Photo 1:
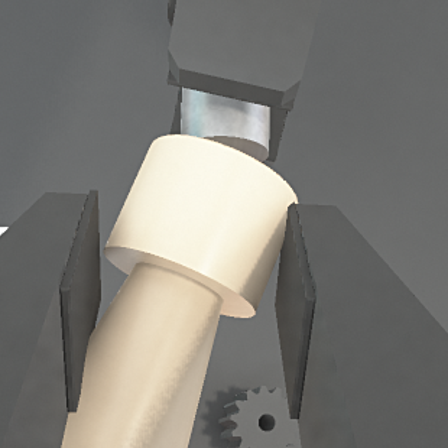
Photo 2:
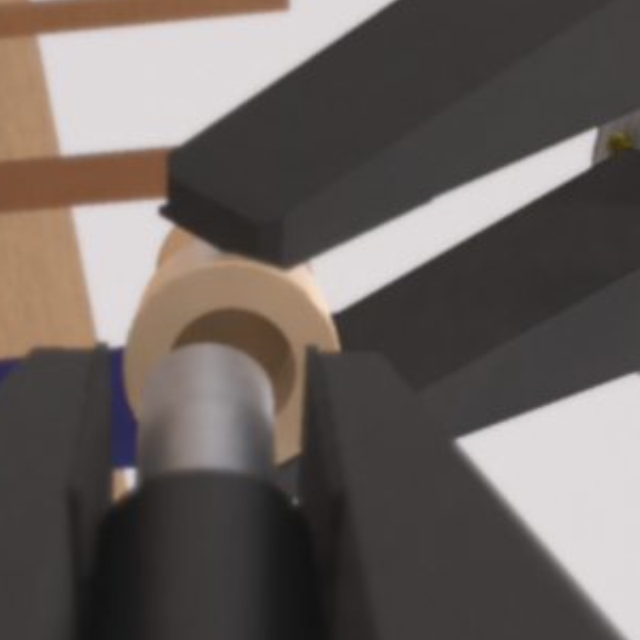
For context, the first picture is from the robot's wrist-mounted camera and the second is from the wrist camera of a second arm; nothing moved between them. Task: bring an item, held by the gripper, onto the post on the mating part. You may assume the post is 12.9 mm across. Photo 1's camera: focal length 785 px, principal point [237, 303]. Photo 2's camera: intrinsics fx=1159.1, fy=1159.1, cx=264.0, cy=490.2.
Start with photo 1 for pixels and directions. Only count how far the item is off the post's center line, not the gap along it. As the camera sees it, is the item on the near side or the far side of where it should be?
the near side
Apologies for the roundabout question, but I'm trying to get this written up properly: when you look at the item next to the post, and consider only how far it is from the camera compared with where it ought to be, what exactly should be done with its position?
Move it farther from the camera
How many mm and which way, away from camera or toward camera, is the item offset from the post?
2.5 mm toward the camera.
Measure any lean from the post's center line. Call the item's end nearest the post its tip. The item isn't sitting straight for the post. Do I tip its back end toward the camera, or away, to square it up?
Away
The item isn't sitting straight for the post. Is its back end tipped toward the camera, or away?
Toward
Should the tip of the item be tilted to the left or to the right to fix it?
The tip should be tilted to the left.
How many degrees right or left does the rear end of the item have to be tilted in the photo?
20° right.
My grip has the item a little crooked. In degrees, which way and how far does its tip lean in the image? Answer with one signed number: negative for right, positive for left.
-20°
